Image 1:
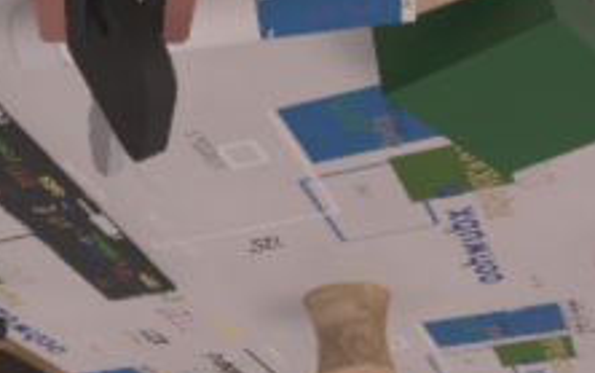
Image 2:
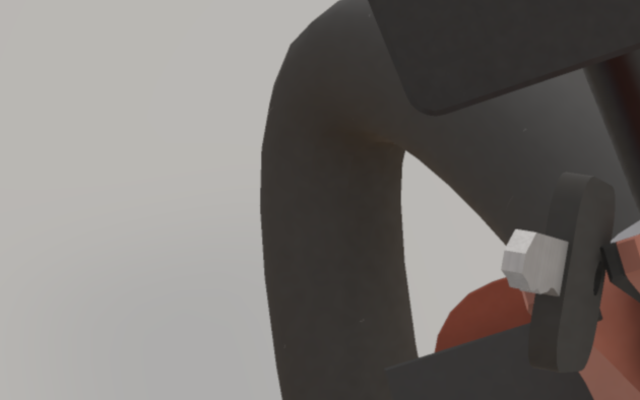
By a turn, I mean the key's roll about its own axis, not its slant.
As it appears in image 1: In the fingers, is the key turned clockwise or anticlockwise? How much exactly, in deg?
27.0° anticlockwise

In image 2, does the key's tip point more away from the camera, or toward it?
toward

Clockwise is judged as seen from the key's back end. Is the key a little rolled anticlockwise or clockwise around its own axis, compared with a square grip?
anticlockwise

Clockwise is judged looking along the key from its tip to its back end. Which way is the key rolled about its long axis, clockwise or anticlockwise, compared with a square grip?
clockwise

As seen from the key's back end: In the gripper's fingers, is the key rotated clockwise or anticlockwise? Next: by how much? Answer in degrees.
27.0° anticlockwise
